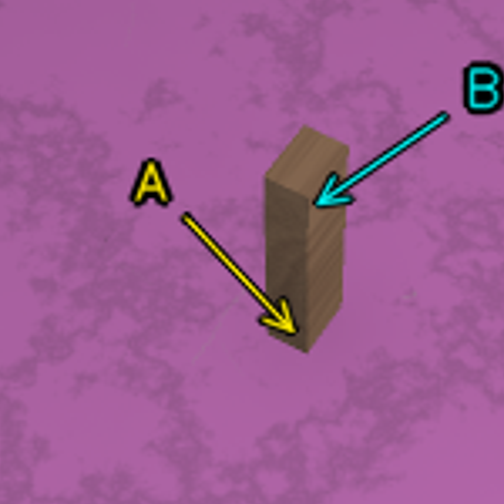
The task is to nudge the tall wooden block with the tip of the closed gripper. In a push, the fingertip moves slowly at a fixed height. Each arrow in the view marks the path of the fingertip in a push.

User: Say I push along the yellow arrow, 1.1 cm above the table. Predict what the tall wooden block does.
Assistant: It slides, and turns counterclockwise by about 55° (seen from above).
